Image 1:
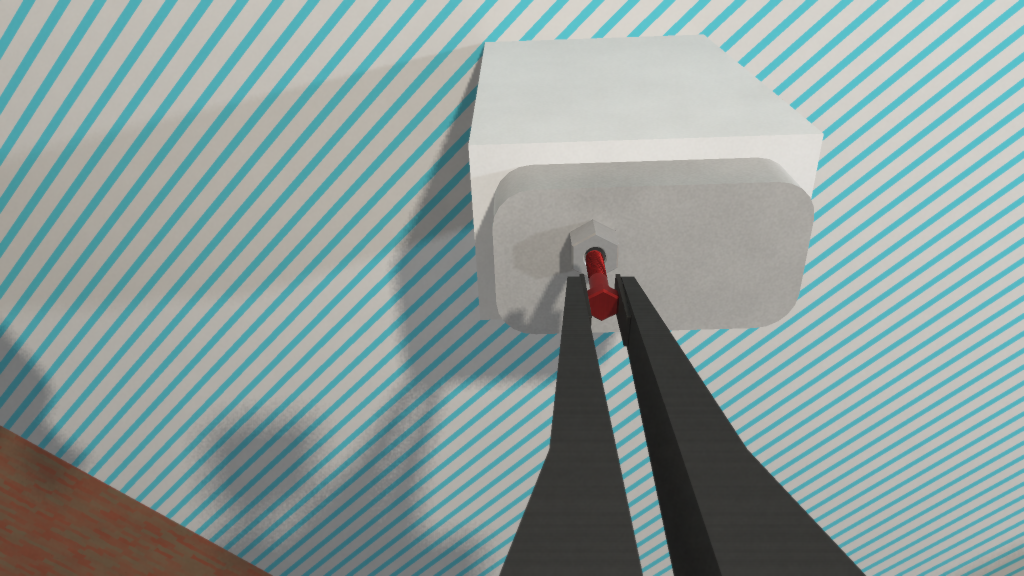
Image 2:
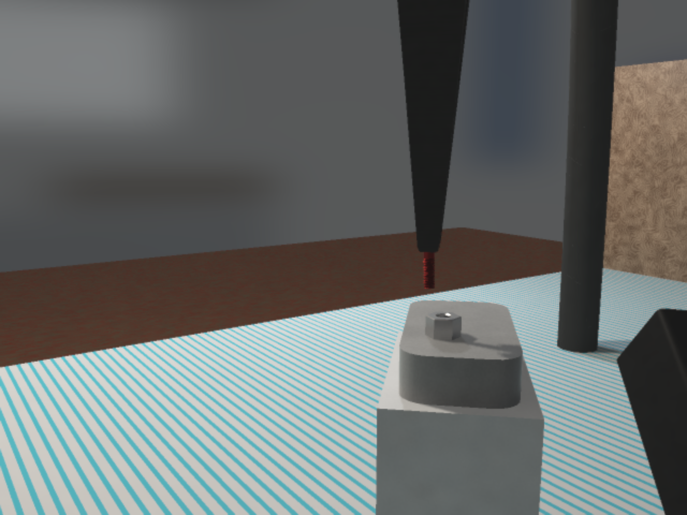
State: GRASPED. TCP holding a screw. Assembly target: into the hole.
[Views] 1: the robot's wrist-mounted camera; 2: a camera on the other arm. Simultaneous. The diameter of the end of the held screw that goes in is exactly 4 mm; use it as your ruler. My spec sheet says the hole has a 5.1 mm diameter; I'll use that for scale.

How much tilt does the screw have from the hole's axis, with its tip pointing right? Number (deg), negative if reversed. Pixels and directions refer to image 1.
1
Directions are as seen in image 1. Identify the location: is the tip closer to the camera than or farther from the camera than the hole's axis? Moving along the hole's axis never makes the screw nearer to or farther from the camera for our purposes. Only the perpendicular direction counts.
closer
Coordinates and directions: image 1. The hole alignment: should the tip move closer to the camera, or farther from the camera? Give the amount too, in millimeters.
farther, 5.4 mm
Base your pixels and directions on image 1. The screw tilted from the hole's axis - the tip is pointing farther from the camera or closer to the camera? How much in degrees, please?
farther, 2°
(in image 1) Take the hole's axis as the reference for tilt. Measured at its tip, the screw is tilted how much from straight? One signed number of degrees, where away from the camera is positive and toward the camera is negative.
+2°
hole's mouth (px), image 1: (595, 257)
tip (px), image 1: (594, 258)
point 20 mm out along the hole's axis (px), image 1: (604, 301)
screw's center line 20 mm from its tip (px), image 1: (602, 303)
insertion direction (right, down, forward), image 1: [0.00, -0.50, 0.86]
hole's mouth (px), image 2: (443, 315)
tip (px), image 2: (429, 287)
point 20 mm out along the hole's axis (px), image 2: (445, 260)
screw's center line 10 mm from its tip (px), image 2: (429, 259)
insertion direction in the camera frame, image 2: [0.00, 0.98, 0.17]
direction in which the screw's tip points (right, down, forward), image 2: [0.03, 0.98, 0.19]
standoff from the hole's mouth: 10.2 mm
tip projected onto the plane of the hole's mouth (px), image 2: (428, 315)
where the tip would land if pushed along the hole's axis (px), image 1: (589, 237)
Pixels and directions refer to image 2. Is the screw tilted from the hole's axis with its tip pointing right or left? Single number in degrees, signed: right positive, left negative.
2
